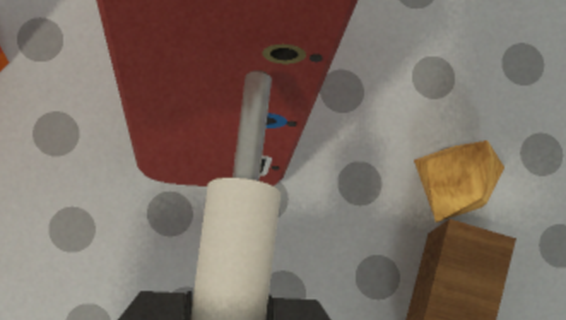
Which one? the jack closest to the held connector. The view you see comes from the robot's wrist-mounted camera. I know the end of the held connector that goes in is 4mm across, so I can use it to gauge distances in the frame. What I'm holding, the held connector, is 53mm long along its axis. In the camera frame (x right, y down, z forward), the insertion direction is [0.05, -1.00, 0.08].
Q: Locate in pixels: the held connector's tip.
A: [258, 74]
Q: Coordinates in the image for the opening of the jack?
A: [284, 54]
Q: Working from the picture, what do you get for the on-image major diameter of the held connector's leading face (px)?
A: 18 px
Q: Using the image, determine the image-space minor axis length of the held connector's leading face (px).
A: 8 px
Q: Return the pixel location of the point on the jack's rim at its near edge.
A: [284, 47]
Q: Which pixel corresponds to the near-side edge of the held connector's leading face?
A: [259, 70]
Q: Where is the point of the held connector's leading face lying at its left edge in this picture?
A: [249, 73]
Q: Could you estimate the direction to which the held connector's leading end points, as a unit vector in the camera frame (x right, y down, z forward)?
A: [0.12, -0.99, 0.10]
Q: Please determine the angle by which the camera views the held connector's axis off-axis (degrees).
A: 65 deg
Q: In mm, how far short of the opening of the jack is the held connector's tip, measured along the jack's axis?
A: 4.8 mm
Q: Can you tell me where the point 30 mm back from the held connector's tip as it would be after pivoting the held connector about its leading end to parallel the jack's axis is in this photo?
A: [248, 271]
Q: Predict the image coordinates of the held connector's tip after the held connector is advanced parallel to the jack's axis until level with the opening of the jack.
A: [260, 43]
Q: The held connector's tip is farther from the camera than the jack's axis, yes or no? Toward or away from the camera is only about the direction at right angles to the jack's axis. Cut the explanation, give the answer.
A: No
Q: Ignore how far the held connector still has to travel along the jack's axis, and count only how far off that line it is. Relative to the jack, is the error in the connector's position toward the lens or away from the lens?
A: Toward the lens
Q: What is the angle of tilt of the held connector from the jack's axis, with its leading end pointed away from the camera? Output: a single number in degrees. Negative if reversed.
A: 1
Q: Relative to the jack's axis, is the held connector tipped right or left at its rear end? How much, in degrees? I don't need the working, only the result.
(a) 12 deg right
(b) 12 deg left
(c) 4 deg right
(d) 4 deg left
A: d
